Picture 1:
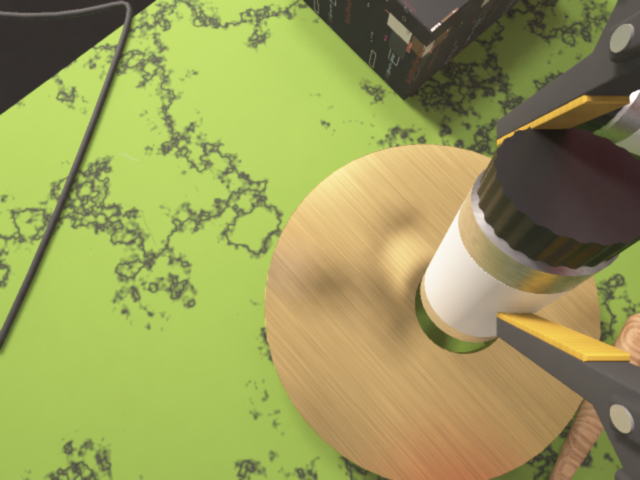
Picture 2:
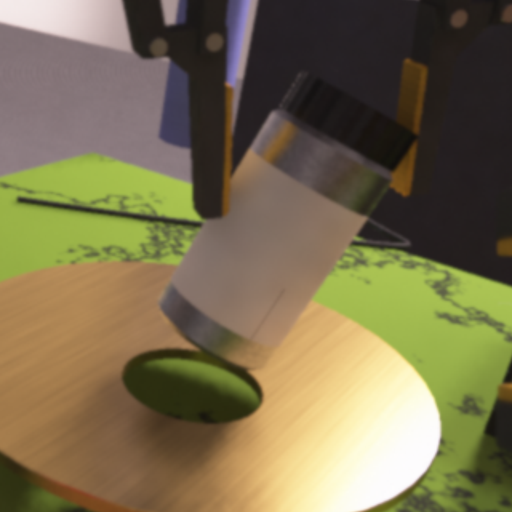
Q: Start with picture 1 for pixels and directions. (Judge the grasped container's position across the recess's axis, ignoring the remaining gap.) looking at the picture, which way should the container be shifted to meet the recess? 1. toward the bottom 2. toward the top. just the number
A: 1

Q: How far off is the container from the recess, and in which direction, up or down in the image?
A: 3.6 mm up

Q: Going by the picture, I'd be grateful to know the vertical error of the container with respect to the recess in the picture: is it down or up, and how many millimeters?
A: Up, 3.6 mm

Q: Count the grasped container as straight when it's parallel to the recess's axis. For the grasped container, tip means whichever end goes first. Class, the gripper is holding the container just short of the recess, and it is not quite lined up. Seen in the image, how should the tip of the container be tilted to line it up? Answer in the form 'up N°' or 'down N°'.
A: up 22.6°

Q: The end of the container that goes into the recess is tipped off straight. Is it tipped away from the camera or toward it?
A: away

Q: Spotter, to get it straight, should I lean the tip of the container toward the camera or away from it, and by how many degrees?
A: Toward the camera, 4.3°

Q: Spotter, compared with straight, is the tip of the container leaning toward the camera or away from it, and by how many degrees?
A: Away from the camera, 4.3°

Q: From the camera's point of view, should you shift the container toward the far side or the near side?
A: The far side
